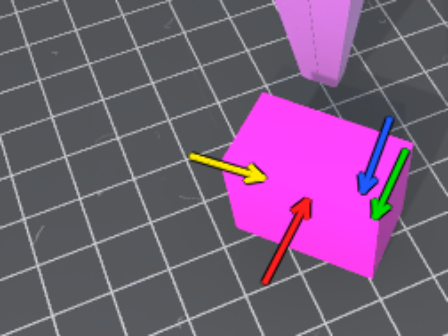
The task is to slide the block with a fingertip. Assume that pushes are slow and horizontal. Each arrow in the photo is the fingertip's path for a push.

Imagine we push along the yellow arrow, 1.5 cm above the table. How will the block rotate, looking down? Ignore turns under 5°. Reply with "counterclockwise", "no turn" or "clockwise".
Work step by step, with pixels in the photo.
The push goes from (191, 156) to (262, 177).
In the photo, it goes mostly right.
The center of mass is at (318, 188). Projected to the push's height, it's at (319, 195).
The push's line passes through the center of mass.
Pushing right, through the center of mass, slides it with almost no turn.
Answer: no turn
